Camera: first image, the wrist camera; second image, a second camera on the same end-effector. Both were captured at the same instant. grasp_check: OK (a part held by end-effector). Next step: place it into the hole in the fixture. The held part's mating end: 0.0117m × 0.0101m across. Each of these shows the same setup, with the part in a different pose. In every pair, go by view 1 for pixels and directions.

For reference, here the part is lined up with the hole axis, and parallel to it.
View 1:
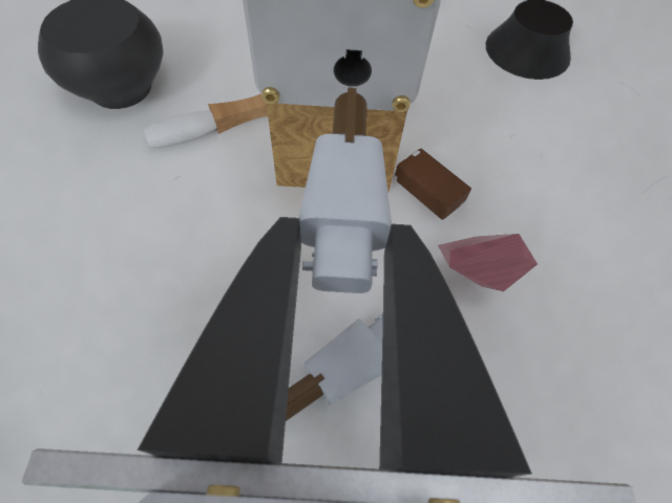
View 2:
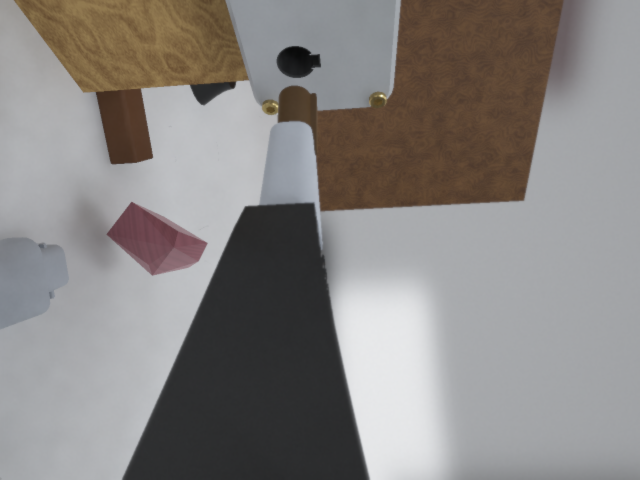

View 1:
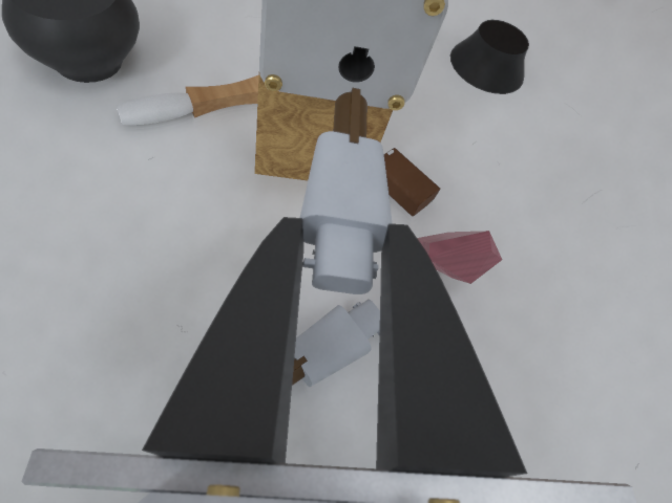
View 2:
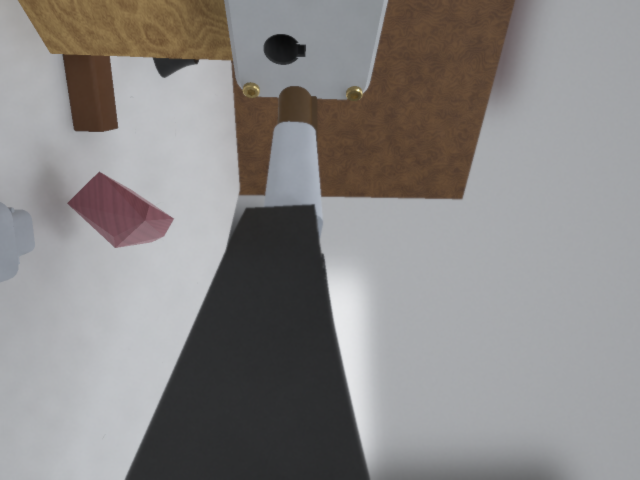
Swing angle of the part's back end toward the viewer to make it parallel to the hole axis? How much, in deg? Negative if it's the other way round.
0
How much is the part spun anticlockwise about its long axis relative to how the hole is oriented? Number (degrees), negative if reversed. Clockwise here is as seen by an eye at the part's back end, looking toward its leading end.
-2
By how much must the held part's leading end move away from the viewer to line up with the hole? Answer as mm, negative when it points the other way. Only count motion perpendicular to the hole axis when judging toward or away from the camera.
5.0

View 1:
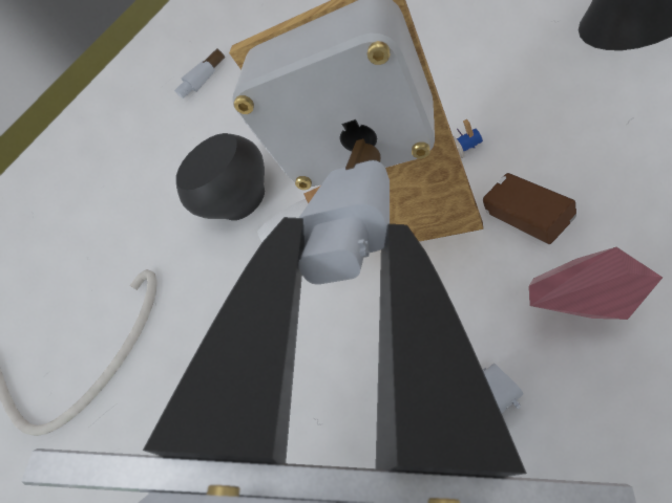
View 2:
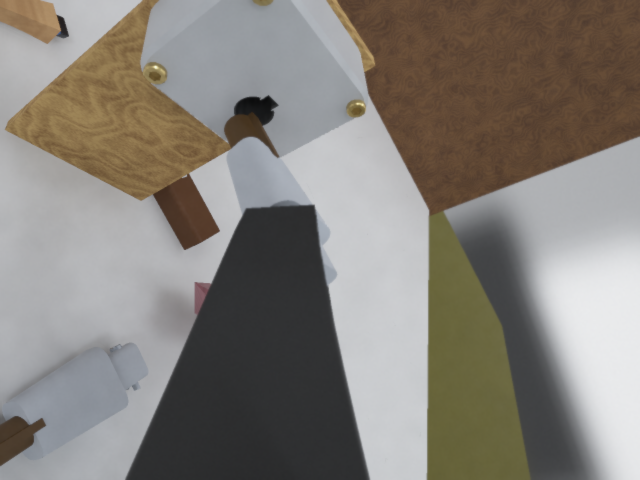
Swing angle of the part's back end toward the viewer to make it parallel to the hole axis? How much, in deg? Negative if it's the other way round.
-19
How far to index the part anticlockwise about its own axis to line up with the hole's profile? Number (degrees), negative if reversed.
2
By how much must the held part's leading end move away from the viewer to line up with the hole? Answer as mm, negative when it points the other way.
-5.7

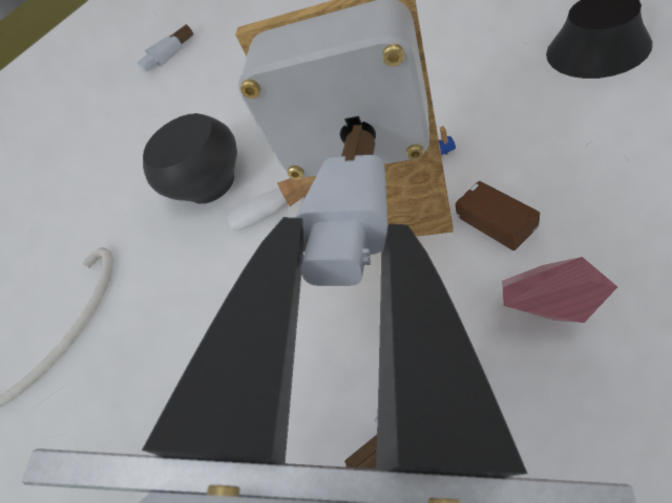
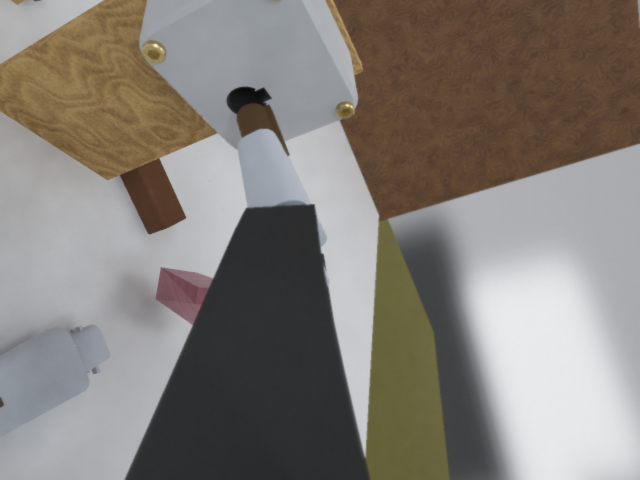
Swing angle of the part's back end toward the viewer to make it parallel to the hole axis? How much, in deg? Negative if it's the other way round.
-13
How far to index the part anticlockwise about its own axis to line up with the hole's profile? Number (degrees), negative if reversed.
7
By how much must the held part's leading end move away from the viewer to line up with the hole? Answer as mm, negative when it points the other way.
1.5

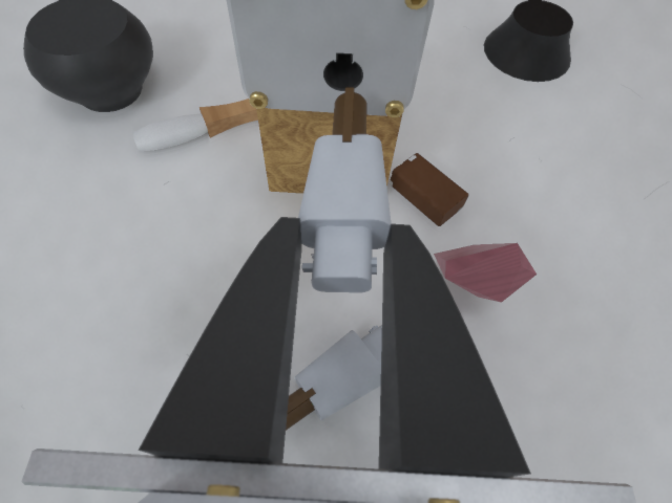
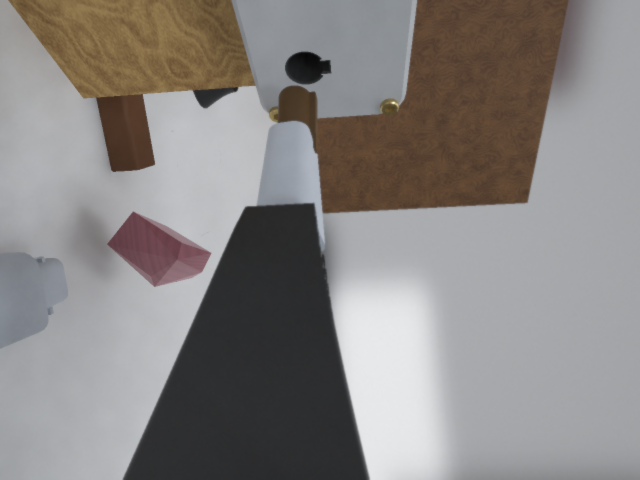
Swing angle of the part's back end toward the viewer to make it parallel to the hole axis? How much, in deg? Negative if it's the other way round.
0
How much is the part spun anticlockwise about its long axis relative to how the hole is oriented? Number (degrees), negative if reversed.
6
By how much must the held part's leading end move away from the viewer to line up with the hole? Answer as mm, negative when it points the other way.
-3.4

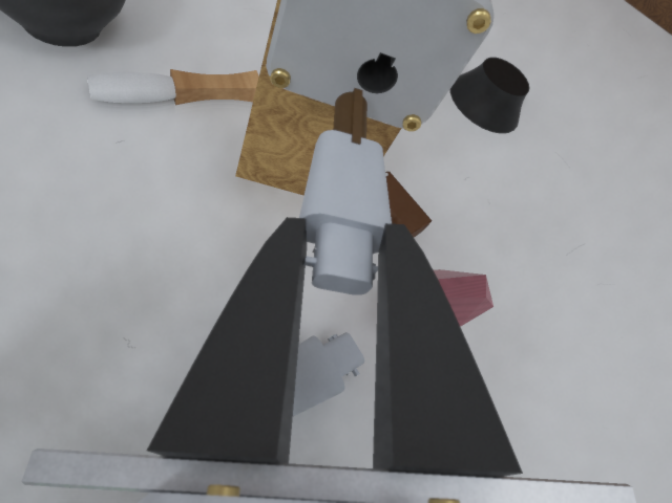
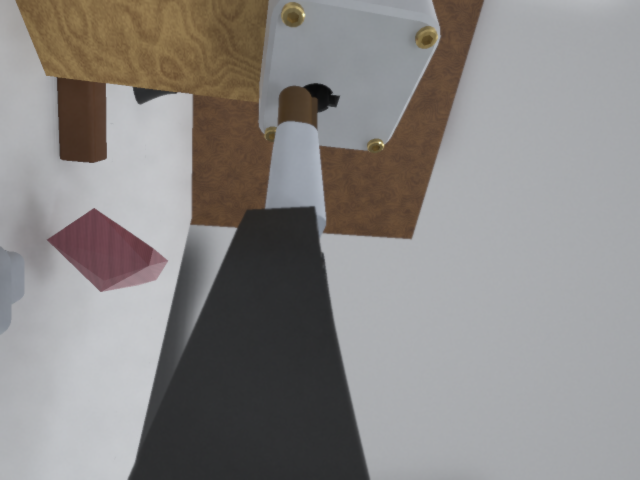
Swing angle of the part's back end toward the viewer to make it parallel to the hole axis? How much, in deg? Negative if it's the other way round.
3
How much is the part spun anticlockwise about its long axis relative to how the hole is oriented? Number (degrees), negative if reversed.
0
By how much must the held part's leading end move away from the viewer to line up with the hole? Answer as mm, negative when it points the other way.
-5.5
